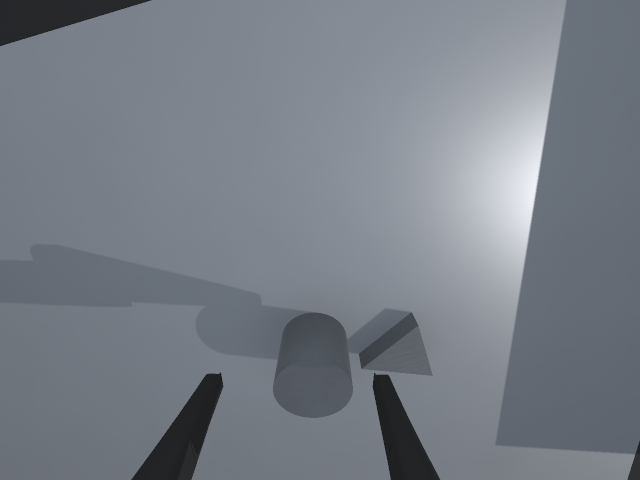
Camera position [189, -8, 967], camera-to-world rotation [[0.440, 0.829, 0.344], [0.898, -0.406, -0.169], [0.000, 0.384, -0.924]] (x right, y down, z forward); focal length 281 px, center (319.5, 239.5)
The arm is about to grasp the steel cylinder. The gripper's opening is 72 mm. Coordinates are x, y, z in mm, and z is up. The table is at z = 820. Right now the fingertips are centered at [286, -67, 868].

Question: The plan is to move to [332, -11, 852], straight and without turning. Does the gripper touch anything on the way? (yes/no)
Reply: yes

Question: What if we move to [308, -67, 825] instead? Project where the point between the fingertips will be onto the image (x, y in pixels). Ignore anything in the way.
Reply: [318, 345]

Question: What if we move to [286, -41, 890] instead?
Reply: [354, 403]
